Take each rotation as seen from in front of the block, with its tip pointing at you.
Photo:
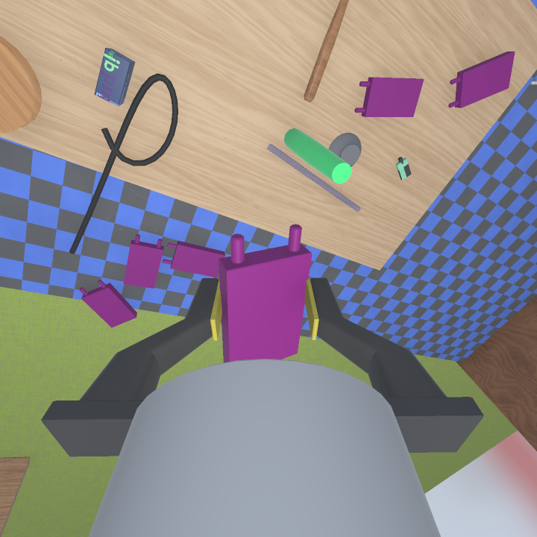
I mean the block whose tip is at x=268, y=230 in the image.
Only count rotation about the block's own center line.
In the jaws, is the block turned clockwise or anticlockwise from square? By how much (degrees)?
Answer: 25 degrees anticlockwise
